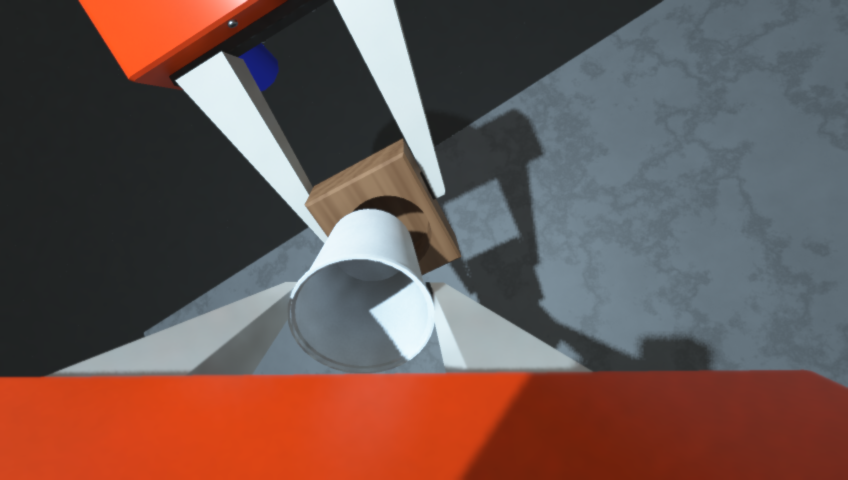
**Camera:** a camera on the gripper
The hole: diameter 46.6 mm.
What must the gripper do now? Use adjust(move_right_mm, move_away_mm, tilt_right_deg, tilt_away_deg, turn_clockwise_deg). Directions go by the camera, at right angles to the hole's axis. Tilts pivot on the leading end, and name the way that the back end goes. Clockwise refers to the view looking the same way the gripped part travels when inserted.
adjust(8.5, -2.8, 0, 0, 0)
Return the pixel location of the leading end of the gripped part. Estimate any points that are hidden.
[371, 247]
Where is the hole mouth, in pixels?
[388, 235]
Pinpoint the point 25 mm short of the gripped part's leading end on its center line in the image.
[367, 272]
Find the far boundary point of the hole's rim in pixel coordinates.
[384, 272]
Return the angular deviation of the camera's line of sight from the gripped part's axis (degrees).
29°
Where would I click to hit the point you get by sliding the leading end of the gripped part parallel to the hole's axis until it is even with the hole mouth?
[372, 239]
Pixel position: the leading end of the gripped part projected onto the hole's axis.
[388, 243]
